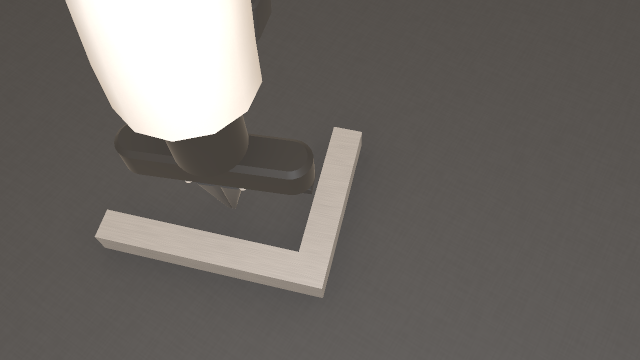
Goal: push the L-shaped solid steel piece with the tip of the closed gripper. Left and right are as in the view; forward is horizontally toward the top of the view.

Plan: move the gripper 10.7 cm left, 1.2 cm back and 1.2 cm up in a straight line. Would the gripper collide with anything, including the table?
Yes
